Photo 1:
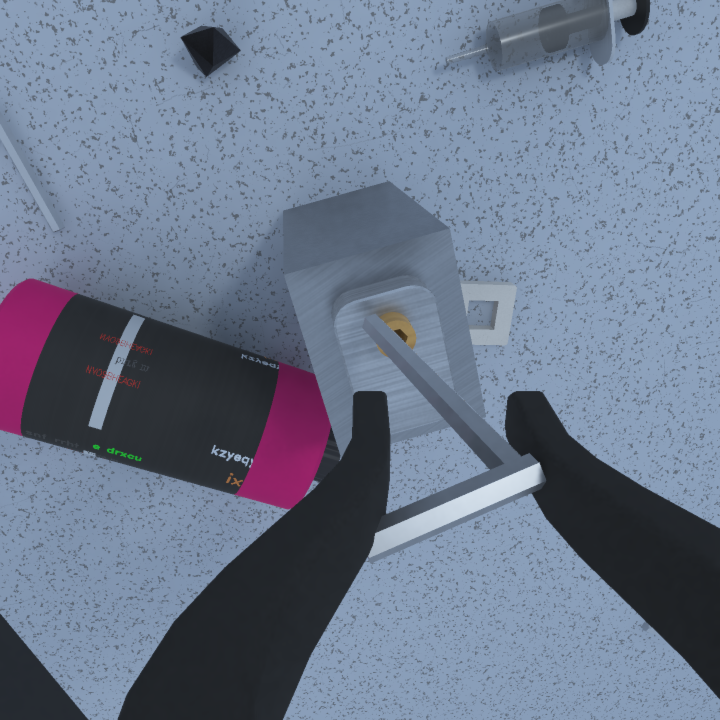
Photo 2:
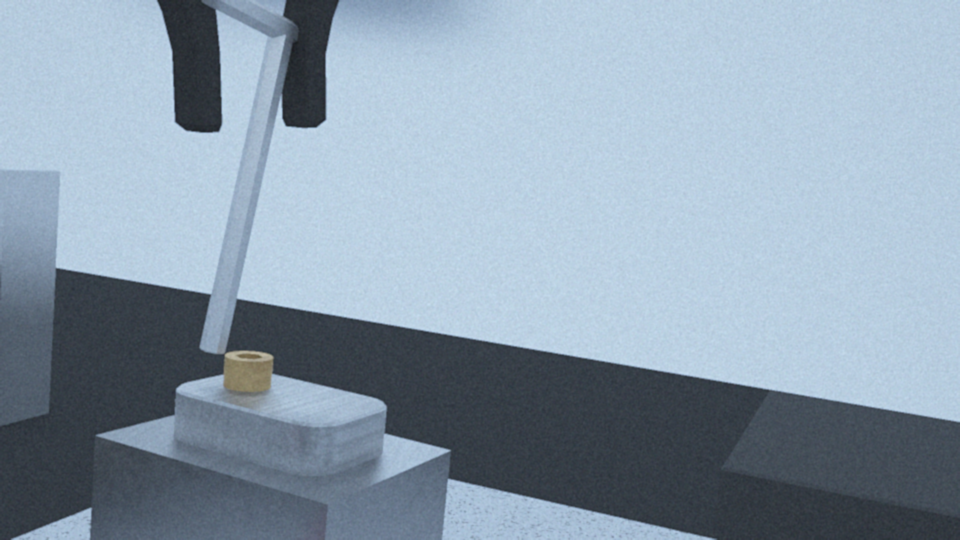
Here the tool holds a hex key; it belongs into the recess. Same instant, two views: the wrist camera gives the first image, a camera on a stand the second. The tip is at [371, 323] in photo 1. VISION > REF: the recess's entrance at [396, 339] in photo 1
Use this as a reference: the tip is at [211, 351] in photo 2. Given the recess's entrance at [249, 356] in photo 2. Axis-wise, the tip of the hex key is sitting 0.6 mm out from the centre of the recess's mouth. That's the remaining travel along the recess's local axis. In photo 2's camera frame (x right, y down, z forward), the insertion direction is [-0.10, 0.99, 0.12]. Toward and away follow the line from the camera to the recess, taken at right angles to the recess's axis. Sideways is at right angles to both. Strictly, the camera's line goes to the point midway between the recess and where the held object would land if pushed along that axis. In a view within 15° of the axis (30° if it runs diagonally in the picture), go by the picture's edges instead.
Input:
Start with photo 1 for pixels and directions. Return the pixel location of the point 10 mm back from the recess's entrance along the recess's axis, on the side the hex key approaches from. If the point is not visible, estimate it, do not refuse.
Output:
[402, 353]
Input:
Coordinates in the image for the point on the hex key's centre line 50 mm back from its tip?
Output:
[445, 400]
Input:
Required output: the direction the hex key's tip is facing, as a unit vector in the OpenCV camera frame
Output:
[-0.29, -0.37, 0.88]
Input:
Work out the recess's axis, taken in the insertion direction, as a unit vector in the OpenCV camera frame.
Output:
[-0.12, -0.39, 0.92]
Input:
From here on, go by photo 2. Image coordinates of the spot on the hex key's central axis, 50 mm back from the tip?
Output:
[255, 150]
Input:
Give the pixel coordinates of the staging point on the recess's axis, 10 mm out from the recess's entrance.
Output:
[252, 315]
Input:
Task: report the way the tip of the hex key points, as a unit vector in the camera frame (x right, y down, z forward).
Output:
[-0.21, 0.98, -0.02]
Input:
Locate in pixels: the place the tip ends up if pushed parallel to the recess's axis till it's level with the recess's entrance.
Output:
[211, 354]
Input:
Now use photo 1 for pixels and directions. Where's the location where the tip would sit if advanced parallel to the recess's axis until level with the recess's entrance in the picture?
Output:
[371, 322]
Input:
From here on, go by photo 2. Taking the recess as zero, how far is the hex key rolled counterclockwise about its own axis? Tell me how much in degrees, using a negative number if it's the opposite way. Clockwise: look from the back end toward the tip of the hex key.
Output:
1
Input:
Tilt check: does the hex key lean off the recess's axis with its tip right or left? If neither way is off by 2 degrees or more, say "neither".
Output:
left
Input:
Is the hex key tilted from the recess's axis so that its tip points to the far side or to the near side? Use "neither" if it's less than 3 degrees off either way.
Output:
near side
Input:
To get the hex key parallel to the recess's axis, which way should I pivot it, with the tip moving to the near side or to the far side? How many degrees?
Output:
far side, 6 degrees
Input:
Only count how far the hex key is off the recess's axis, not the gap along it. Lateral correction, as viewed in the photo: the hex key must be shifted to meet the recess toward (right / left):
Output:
Right
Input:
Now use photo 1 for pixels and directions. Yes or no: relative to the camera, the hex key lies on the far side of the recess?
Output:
No
